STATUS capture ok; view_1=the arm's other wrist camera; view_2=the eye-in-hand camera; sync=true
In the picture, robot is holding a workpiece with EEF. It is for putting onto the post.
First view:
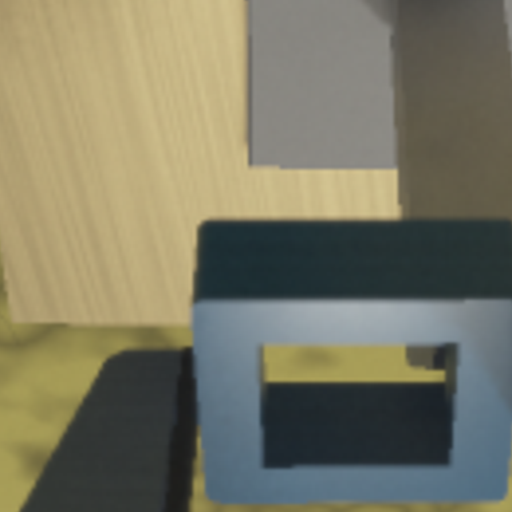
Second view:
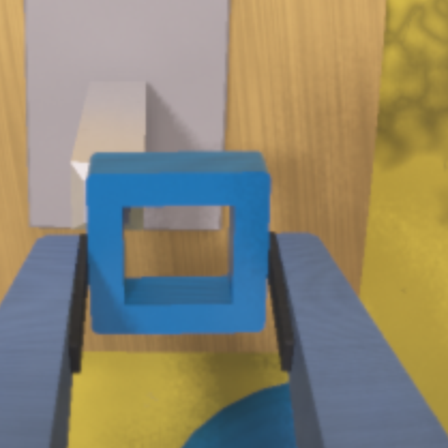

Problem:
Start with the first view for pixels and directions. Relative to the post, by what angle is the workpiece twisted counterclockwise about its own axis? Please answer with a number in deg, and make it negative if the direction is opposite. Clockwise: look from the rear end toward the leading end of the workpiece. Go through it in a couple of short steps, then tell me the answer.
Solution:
Across its leading end, its midline runs from [204, 323] to [506, 322]
Matched to the post, that would run from [204, 320] to [506, 324]
So it's rolled about 1° counterclockwise
Answer: 1

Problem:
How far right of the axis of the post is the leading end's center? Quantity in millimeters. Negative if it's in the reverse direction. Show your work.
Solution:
Leading end at [355, 322], post at [475, 344]
Gap along the axis ≈ 1.1 mm
Pushed straight on, it lands at [355, 312]
Its miss has a component of 117.9 px left
Scale that way ≈ 12.42 px/mm
Offset = 117.9 / 12.42 = 9.5 mm
Answer: -9.5

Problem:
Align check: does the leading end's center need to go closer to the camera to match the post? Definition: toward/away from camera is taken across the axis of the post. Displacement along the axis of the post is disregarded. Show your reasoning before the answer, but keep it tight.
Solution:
The first view: leading end at [355, 322], post at [475, 344]
The second view: leading end at [176, 230], post at [107, 202]
Let g be the gap along the axis, d the offset away from the first view's camera, and s the offset to the right in the first view
s ≈ -9.5 mm
In the first view it looks -2.4 mm out along the axis: 0.76 g + 0.64 d + 0.03 s = -2.4
In the second view it looks 2.9 mm out along the axis: 0.39 g - 0.9 d + 0.18 s = 2.9
Solving: g = 1.1 mm, d = -4.6 mm
Answer: no

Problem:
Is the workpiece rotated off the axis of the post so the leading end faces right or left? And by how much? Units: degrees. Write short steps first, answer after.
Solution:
Leading end at [355, 322]
10 mm back along its center line: [357, 425]
If it were straight, that would be at [357, 425]
The difference has a component of 0.0 px left
At about 13.4 px/mm, that's 0.0 / 13.4 = 0.0 mm
Its rear end leans asin(0.0 / 10) = 0° that way
Answer: 0 degrees
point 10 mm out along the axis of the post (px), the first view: [484, 445]
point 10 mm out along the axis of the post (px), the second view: [103, 231]
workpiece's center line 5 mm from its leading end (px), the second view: [177, 245]
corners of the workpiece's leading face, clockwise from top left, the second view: [89, 151], [263, 149], [258, 303], [94, 305]
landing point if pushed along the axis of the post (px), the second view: [176, 227]
